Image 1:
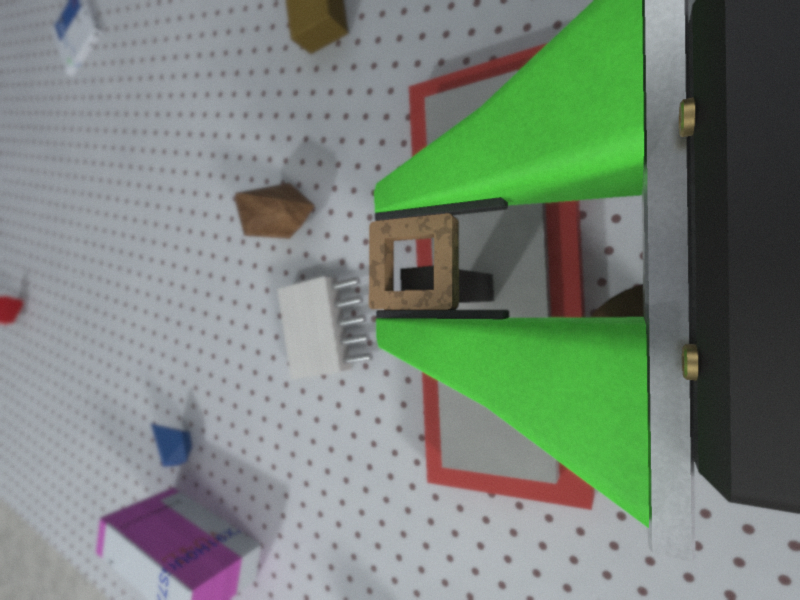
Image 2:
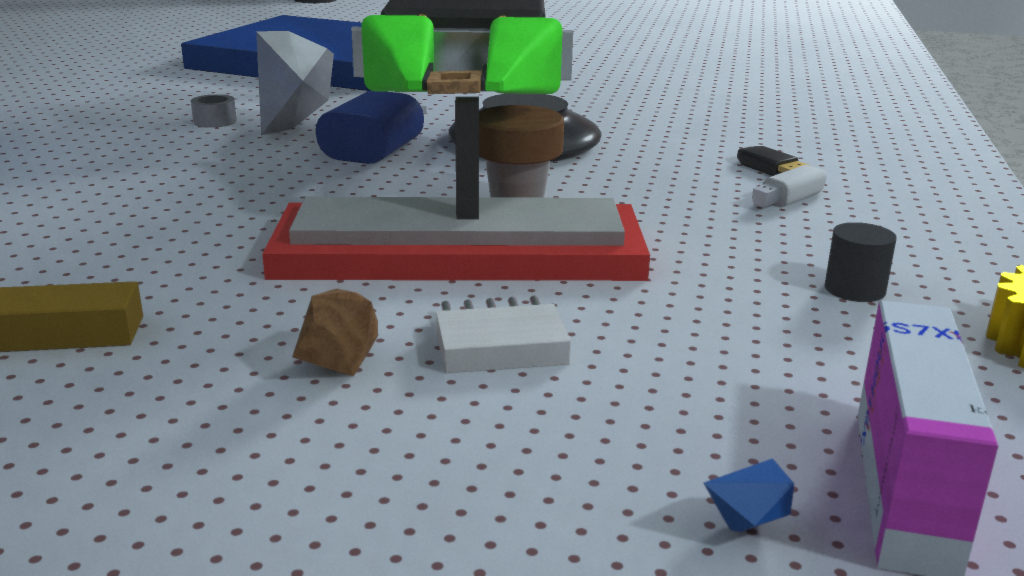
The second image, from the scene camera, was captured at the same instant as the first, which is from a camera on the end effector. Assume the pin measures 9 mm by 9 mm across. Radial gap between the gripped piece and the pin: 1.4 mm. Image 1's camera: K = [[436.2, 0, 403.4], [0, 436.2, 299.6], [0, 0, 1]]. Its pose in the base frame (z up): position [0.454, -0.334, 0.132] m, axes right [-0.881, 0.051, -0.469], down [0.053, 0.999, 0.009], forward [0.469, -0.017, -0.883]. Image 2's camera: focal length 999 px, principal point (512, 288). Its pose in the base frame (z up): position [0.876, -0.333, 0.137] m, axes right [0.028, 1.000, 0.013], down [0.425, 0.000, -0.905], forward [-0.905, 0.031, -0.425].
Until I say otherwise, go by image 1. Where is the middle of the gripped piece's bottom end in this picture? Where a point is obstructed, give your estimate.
(417, 265)
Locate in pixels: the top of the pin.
(417, 285)
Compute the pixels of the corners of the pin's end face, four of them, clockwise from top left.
(399, 268), (433, 265), (435, 304), (401, 305)
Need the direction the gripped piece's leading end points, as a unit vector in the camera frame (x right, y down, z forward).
[0.45, 0.03, 0.89]
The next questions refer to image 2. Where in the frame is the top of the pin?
(467, 99)
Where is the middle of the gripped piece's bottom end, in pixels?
(455, 88)
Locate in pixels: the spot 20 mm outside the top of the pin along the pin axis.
(466, 46)
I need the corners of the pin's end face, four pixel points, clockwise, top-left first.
(455, 96), (478, 96), (478, 102), (454, 102)
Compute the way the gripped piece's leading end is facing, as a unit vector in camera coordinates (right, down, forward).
[0.03, 0.92, 0.40]
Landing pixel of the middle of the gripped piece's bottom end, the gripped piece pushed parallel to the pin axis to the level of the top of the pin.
(455, 98)
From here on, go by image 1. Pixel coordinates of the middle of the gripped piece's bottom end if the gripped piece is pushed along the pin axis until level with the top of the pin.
(424, 266)
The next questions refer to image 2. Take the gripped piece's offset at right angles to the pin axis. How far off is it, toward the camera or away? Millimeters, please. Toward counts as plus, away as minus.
-2 mm
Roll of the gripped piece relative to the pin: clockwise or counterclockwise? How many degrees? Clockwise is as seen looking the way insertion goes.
Clockwise, 2.0°
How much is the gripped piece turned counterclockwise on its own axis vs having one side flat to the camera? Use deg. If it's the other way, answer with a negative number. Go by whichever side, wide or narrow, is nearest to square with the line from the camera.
-4.3
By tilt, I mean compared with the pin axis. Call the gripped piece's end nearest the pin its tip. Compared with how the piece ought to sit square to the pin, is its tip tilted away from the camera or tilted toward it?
Toward it
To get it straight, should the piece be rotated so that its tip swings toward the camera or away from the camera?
Away from the camera
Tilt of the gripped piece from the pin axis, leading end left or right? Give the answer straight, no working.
Right
